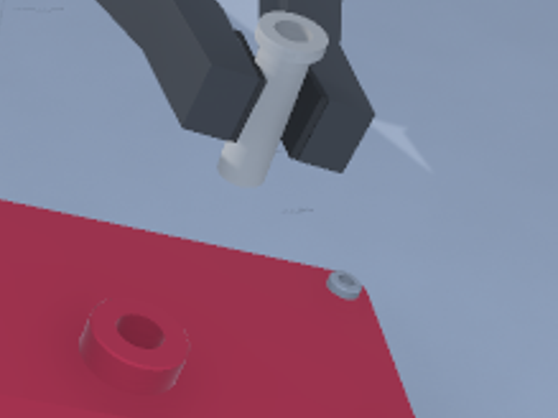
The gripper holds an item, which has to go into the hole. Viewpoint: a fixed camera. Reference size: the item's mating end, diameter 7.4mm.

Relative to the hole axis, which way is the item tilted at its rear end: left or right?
left
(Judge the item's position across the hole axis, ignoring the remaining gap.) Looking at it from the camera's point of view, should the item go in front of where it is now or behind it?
behind
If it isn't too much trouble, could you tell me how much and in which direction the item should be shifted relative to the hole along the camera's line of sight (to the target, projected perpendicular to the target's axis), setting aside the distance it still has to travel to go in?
1.9 mm away from the camera
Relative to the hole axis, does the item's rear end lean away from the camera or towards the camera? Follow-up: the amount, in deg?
6 deg towards
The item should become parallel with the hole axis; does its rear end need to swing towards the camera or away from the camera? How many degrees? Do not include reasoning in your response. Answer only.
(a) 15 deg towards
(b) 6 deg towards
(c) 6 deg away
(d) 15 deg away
c
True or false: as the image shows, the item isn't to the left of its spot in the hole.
True
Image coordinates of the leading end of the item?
[241, 172]
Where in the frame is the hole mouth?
[140, 331]
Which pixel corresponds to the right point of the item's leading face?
[264, 180]
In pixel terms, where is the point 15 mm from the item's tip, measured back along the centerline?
[271, 91]
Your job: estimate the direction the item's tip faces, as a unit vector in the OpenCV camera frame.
[-0.19, 0.76, 0.62]
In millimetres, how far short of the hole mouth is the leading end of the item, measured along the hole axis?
36.5 mm
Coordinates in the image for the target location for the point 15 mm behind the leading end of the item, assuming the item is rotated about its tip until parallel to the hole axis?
[278, 89]
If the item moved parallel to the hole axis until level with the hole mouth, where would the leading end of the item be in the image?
[161, 348]
